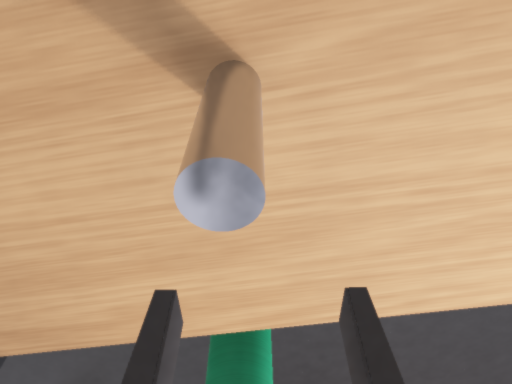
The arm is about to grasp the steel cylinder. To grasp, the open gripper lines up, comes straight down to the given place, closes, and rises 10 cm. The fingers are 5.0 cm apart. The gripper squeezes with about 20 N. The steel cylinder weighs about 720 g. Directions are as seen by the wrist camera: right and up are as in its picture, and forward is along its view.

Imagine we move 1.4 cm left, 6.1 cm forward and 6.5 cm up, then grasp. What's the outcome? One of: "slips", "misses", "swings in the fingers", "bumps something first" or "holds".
holds

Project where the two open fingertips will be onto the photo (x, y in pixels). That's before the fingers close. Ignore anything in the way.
[176, 129] and [281, 127]

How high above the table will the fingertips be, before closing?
5.6 cm
